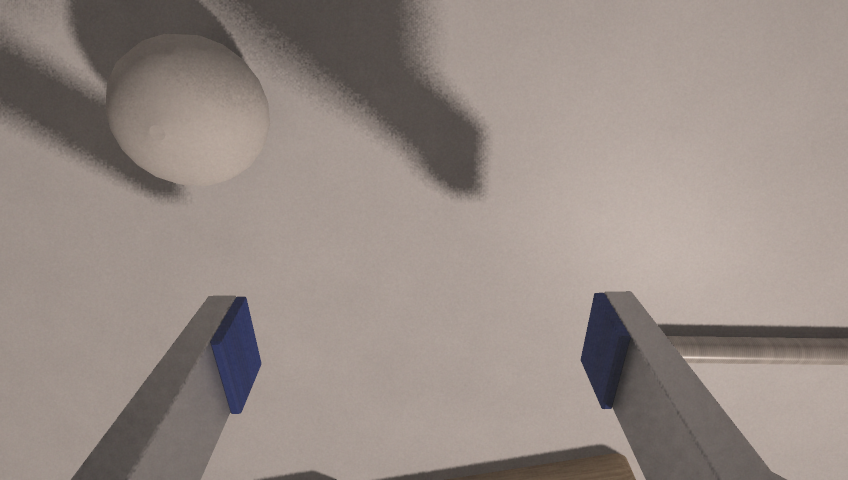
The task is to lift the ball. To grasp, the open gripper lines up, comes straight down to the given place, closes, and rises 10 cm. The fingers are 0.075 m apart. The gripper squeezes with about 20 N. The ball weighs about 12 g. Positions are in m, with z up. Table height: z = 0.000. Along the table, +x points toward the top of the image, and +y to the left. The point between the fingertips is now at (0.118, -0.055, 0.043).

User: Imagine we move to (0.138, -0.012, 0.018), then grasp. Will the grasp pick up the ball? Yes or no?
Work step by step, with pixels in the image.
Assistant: Open fingertips: (102, 207) and (401, 204)
Their height above the table: 0.018 m
Way in: clear.
The fingers overlap it by 0.009 m from their tips.
They only catch its edge, so the first finger pushes it aside.
Answer: No

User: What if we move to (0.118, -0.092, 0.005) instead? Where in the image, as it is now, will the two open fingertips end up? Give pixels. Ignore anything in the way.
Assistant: (420, 248) and (672, 245)

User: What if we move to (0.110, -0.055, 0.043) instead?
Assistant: (261, 357) and (580, 354)

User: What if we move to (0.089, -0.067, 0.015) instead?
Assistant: (339, 347) and (581, 345)

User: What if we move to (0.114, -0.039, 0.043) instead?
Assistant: (187, 345) and (513, 341)
